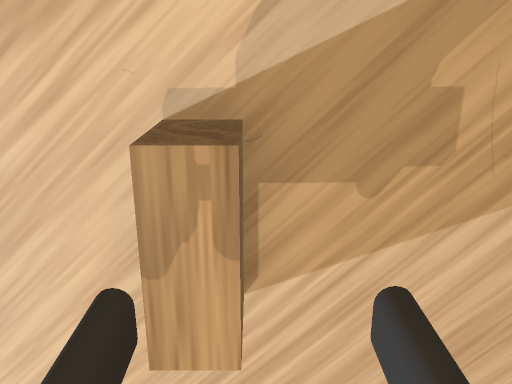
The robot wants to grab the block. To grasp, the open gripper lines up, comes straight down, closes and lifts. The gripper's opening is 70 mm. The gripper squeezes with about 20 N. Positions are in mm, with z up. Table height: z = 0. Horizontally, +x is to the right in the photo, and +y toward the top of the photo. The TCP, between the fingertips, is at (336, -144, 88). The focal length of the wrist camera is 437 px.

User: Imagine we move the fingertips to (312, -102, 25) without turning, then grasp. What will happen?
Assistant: It's held firmly, and lifts cleanly.
